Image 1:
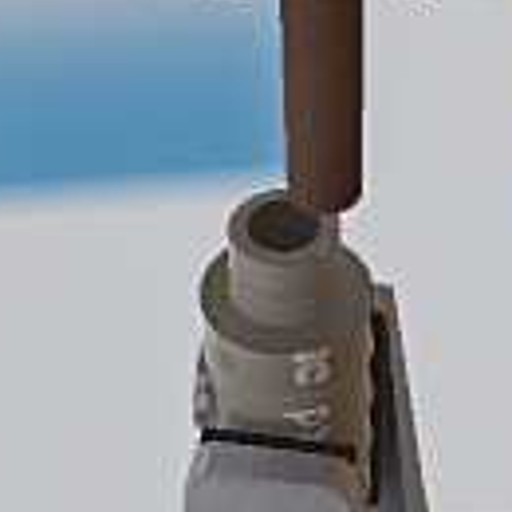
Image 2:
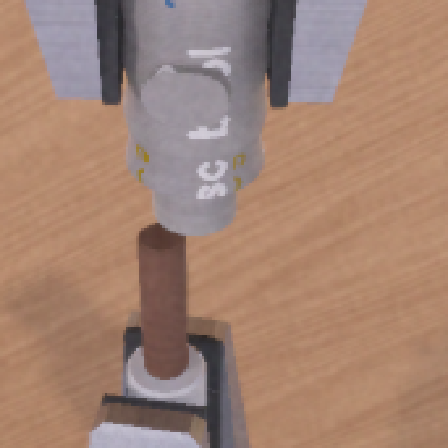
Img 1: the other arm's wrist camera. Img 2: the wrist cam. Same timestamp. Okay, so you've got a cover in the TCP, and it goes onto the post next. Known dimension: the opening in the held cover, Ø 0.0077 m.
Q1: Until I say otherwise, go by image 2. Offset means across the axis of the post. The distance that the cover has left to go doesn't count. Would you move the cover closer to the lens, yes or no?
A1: No
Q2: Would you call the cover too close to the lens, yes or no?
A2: Yes
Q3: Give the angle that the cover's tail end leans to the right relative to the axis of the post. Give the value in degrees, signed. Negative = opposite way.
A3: 0.6
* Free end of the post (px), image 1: (325,193)
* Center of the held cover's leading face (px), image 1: (284,224)
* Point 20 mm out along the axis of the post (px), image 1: (327,340)
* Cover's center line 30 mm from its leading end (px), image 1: (291,419)
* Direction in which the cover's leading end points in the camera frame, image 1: [0.03, -0.73, -0.69]
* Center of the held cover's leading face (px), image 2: (194,209)
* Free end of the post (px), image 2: (161,235)
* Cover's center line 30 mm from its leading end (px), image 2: (196,14)
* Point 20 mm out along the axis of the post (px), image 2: (157,122)
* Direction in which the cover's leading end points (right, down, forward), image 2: [-0.06, 0.74, 0.67]
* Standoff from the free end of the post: 9 mm
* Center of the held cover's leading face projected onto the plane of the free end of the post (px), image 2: (195,259)
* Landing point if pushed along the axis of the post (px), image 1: (281,154)
